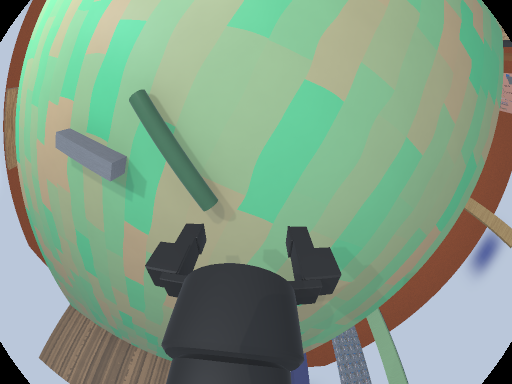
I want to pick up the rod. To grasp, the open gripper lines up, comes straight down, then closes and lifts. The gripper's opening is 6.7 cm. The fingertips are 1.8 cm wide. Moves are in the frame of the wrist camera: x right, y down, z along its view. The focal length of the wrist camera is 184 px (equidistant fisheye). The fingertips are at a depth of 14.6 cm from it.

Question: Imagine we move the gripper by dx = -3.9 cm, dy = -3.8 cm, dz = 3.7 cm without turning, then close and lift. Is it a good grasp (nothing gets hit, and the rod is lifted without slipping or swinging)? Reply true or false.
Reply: true

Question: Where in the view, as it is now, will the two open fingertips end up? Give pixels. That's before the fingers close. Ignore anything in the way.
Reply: [179, 187] and [241, 188]

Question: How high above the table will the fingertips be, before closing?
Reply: 0.6 cm
